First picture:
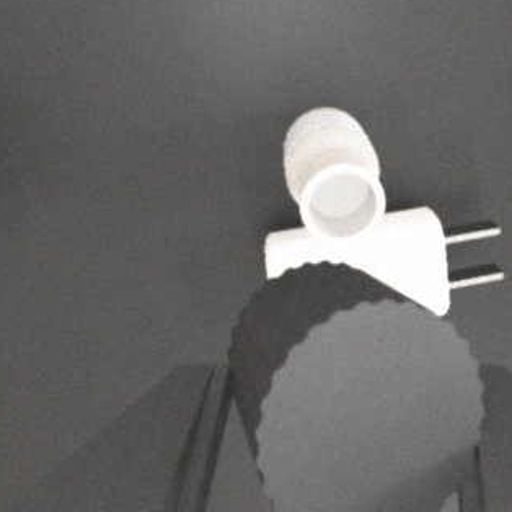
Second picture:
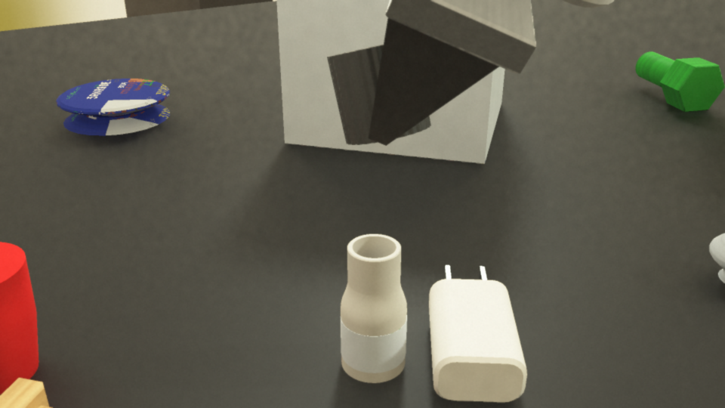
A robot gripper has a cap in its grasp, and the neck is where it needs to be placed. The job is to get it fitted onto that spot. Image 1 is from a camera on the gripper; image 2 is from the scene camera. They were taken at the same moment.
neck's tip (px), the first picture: [343, 205]
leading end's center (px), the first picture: [318, 348]
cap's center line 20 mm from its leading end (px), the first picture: [369, 412]
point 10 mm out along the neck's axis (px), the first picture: [349, 226]
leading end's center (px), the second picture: [388, 134]
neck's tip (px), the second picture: [374, 246]
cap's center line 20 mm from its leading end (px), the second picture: [372, 56]
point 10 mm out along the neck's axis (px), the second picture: [374, 216]
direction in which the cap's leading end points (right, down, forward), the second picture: [0.21, 0.95, 0.23]
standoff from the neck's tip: 39 mm
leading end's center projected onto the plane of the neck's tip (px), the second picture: [386, 261]
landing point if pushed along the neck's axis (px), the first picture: [304, 231]
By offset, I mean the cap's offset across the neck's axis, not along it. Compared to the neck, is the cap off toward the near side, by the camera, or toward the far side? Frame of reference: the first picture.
Toward the far side, 3 mm.
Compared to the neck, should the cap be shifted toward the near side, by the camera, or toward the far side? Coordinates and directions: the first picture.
Toward the near side, 3 mm.
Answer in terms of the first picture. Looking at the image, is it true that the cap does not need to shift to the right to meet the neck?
No
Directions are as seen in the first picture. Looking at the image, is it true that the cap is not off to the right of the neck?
Yes
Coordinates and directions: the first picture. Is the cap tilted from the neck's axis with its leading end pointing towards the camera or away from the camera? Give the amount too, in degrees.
away, 12°
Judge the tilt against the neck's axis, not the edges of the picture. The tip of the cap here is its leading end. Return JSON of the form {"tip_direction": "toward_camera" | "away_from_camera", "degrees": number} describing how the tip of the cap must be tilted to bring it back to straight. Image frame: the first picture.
{"tip_direction": "toward_camera", "degrees": 12}
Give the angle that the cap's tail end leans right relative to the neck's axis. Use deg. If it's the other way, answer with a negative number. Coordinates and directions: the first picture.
+13
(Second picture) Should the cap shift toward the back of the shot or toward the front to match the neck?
Toward the back
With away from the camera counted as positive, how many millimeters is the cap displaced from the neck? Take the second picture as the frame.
-8 mm
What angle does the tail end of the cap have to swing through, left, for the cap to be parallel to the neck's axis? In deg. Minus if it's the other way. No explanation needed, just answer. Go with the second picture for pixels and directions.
-13
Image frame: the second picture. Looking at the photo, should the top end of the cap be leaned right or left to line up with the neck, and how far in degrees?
Right, 13°
